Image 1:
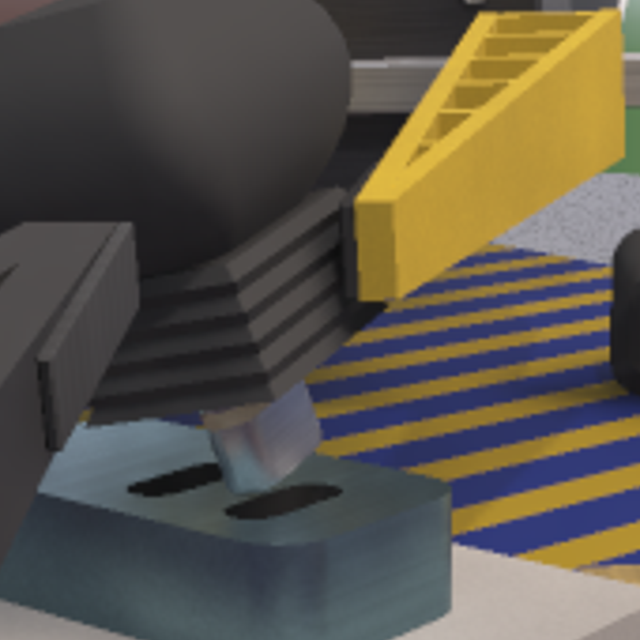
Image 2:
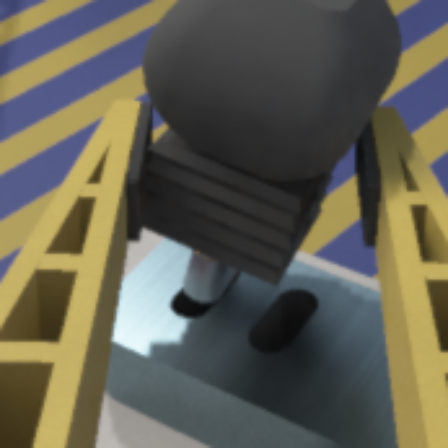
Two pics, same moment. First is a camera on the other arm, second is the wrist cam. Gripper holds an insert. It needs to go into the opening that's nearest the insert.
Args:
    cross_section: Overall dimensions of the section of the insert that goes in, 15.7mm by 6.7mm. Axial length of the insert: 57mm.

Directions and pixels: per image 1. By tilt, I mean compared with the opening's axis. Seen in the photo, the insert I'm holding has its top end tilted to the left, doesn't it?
Yes

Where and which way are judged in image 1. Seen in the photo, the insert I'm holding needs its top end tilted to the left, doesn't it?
No

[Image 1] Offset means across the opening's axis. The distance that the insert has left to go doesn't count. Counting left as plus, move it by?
-0.7 mm

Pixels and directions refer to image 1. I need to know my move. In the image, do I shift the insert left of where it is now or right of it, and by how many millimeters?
Right of it, 0.7 mm

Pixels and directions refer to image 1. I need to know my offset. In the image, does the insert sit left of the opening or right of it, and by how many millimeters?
Left of it, 0.7 mm

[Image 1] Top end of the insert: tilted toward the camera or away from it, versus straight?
Toward

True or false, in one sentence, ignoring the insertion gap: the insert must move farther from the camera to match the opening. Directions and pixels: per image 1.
False, it must not move farther from the camera.

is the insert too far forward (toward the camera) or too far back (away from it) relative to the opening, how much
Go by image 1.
too far back, 1.7 mm

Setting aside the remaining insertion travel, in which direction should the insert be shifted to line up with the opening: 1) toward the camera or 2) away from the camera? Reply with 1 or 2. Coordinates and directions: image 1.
1
